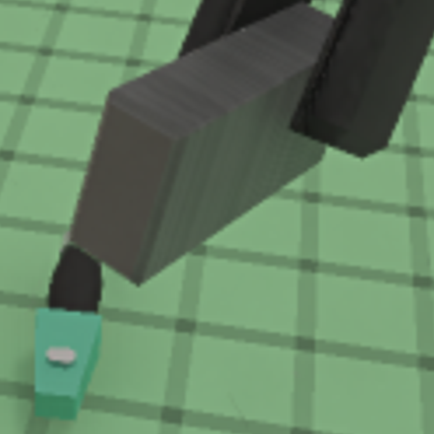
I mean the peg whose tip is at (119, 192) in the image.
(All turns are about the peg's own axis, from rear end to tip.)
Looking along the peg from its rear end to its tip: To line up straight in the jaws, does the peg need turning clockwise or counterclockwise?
Clockwise
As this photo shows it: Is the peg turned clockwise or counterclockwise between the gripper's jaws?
Clockwise
